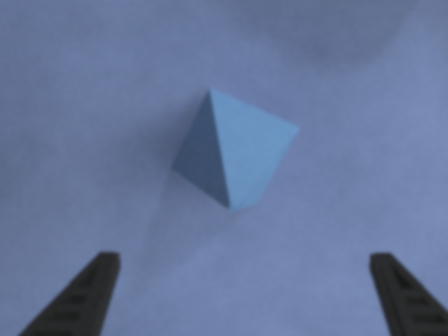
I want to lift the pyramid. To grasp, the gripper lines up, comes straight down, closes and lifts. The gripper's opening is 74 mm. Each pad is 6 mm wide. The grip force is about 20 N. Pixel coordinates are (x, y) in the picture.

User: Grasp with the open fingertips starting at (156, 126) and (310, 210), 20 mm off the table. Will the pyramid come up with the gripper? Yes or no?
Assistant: Yes
